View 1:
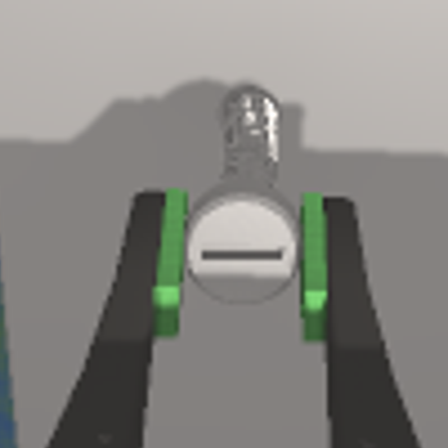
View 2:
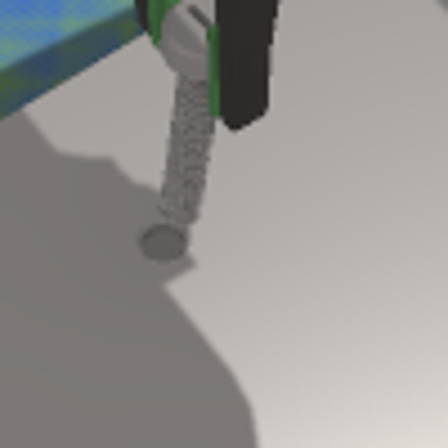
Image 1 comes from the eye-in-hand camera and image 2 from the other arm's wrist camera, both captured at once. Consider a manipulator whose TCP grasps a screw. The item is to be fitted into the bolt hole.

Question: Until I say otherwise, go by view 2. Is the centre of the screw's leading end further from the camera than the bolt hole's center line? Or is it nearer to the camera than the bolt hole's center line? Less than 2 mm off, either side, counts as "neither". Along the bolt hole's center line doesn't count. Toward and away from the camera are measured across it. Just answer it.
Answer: neither
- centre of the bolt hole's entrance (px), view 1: x=249, y=114

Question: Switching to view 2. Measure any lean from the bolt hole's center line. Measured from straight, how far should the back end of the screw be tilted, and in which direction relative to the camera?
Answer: 5°, toward the camera
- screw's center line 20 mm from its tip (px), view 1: x=247, y=183
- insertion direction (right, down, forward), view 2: [0.01, 0.53, 0.85]
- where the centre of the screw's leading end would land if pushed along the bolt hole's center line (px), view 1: x=253, y=95
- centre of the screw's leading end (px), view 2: x=180, y=211
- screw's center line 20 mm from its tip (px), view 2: x=194, y=114
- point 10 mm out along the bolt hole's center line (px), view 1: x=247, y=156
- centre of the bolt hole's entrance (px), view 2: x=163, y=239
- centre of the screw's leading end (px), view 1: x=252, y=116
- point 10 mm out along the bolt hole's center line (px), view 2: x=162, y=198
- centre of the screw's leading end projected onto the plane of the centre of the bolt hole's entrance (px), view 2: x=180, y=232
